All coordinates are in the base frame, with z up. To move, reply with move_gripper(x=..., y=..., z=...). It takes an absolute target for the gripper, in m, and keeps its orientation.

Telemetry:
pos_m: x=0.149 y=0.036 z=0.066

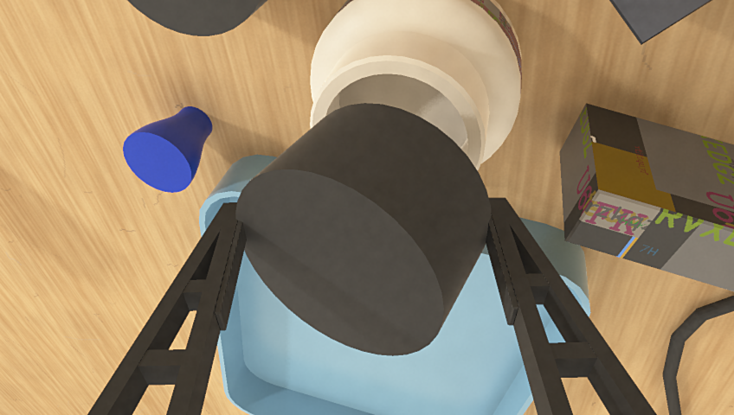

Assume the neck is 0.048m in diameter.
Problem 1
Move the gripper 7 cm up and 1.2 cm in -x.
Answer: move_gripper(x=0.137, y=0.036, z=0.136)
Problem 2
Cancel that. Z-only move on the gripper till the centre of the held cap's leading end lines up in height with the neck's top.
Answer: move_gripper(x=0.149, y=0.036, z=0.050)
